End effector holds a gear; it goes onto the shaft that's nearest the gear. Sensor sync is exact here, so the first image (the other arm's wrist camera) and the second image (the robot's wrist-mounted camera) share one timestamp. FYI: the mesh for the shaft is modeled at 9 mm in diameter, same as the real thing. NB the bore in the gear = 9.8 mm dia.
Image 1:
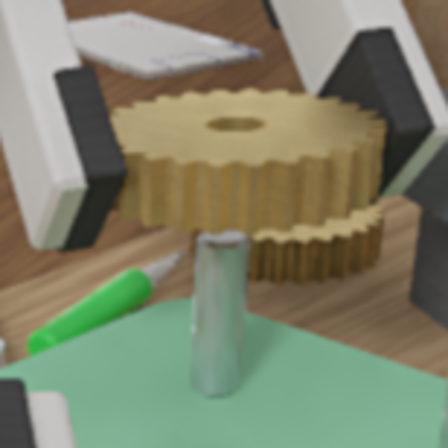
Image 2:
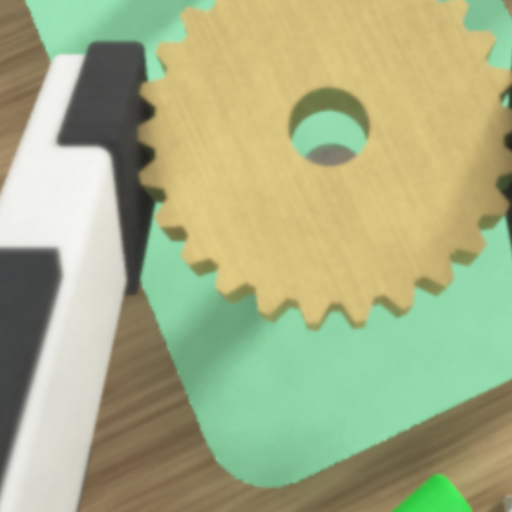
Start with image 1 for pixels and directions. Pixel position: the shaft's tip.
x=223, y=234
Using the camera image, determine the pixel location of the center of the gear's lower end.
x=232, y=188
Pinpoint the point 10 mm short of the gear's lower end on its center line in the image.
x=235, y=129
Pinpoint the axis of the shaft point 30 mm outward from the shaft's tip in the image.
x=233, y=58
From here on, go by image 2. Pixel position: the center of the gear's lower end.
x=328, y=147
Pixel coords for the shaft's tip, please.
x=331, y=173
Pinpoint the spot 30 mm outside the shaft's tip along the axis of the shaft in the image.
x=331, y=113
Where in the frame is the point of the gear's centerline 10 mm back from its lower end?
x=328, y=128
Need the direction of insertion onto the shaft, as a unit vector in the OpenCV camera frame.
[0.00, 0.29, 0.96]
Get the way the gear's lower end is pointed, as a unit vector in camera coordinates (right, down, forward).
[0.00, 0.28, 0.96]
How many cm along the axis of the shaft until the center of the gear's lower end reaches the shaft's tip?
0.9 cm
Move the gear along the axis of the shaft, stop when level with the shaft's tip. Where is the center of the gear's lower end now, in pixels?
x=329, y=163
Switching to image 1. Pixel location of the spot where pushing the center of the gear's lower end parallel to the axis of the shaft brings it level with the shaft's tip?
x=229, y=237
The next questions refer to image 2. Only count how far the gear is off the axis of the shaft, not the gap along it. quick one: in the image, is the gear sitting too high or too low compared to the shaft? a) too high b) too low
a
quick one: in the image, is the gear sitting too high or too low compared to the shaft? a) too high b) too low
a
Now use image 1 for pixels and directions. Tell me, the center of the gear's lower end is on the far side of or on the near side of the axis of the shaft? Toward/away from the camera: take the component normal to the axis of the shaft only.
Near side
